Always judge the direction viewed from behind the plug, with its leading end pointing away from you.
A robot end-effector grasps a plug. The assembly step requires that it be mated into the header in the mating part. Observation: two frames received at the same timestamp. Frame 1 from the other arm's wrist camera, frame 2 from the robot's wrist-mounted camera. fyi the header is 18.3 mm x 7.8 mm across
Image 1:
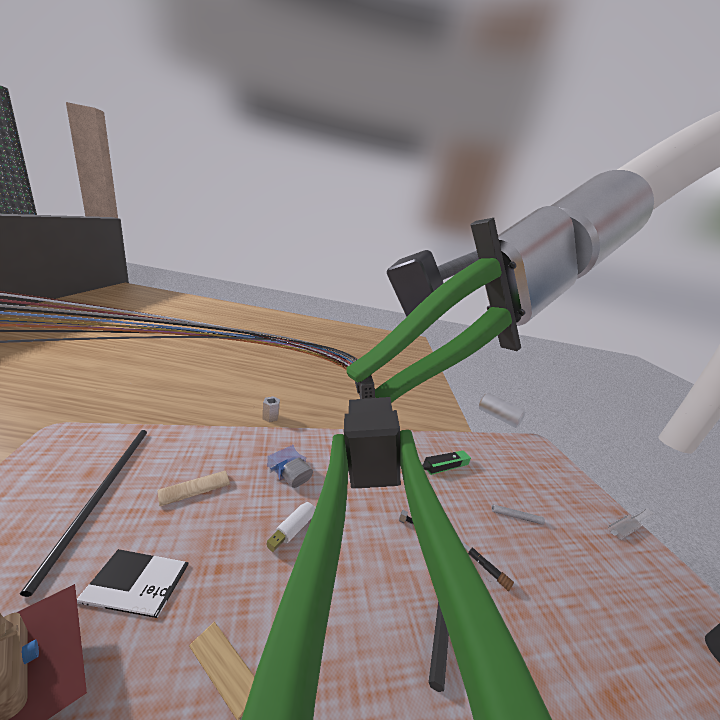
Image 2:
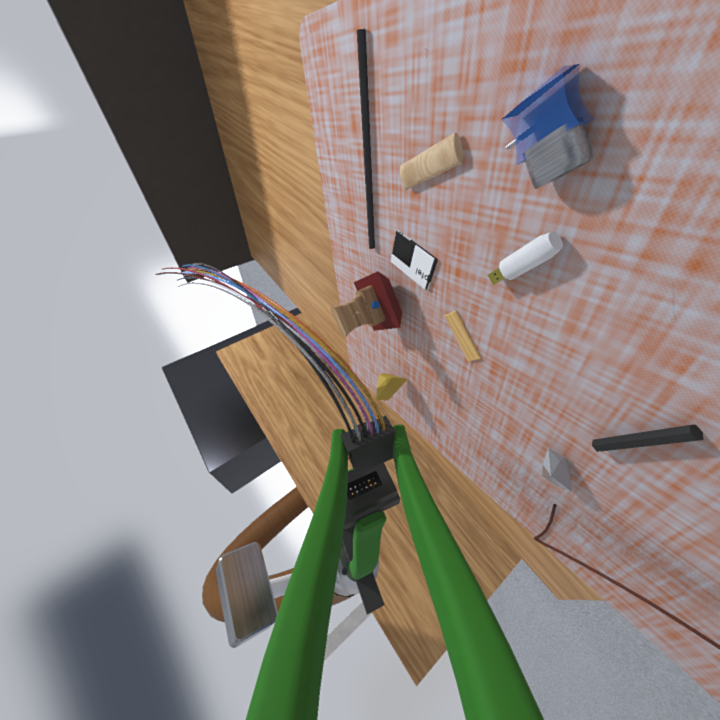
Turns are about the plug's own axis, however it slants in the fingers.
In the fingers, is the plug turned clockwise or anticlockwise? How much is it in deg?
anticlockwise, 20 deg

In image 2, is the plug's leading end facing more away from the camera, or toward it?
away
